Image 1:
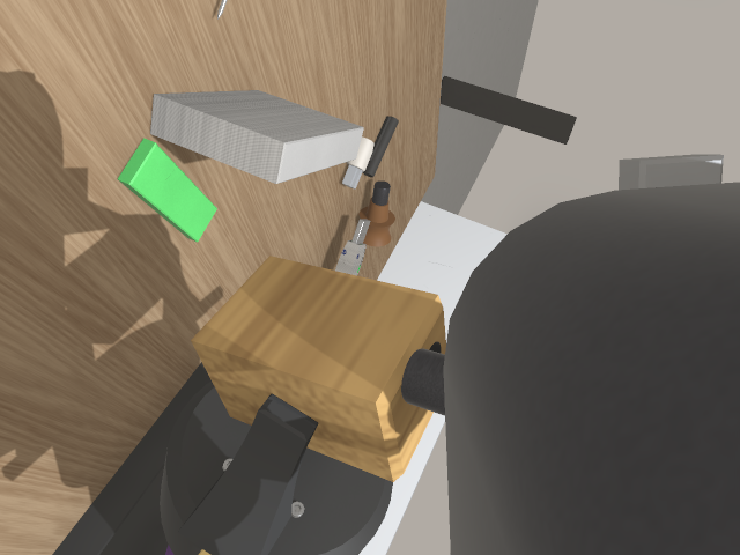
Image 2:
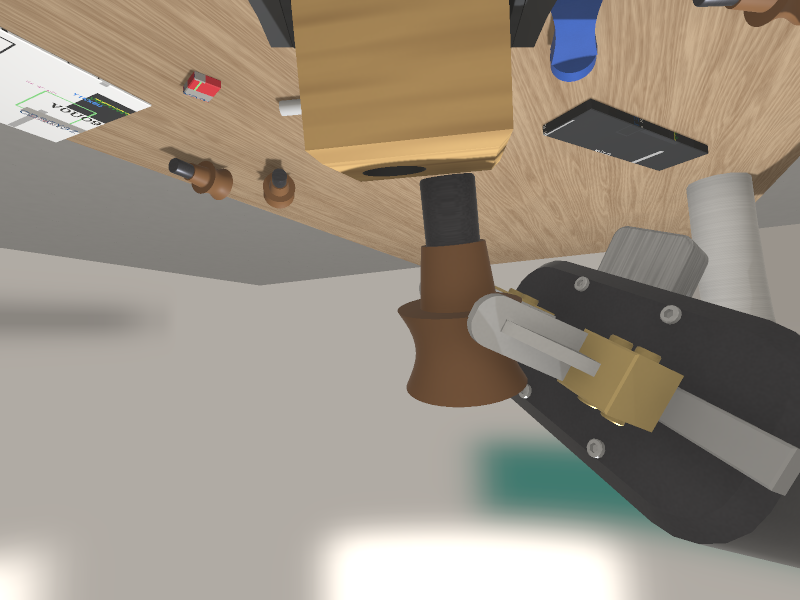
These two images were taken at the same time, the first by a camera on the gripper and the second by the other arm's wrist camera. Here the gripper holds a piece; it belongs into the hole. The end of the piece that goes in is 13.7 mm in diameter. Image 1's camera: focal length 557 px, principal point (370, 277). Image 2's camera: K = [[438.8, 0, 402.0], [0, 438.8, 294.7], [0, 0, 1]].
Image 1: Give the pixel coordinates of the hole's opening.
(431, 367)
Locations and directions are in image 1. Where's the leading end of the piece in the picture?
(413, 375)
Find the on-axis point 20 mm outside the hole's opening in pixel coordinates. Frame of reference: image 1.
(503, 389)
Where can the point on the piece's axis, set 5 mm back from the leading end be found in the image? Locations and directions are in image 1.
(432, 380)
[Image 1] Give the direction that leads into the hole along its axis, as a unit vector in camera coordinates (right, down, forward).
[-0.88, -0.20, 0.43]
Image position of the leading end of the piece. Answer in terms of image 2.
(446, 177)
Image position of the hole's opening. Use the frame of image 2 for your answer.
(394, 171)
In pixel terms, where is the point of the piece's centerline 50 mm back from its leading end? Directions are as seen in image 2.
(464, 368)
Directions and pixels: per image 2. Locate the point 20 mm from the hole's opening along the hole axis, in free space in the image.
(400, 259)
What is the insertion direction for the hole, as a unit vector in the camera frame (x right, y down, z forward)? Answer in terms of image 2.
[-0.07, -0.99, -0.13]
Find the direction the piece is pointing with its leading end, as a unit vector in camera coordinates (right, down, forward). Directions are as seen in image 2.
[-0.11, -0.98, -0.17]
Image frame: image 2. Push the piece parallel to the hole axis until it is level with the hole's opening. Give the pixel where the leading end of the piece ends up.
(446, 173)
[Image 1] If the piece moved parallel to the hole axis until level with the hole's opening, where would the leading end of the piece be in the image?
(410, 374)
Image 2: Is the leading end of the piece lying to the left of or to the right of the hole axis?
right
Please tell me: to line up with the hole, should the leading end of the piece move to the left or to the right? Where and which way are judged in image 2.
left
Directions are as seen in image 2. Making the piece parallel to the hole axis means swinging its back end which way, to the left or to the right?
left
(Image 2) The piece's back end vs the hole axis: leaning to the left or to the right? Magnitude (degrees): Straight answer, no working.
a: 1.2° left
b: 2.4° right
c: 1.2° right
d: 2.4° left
b
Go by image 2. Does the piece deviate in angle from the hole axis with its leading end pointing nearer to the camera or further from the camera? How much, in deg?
nearer, 2.4°
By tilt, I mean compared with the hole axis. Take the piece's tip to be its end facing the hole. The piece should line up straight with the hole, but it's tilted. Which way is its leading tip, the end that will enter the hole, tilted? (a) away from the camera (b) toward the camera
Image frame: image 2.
b
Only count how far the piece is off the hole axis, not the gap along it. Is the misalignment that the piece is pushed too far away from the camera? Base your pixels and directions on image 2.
Yes
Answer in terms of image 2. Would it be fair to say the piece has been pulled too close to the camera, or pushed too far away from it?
pushed
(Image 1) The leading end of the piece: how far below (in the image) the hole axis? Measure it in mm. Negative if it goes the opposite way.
3.0
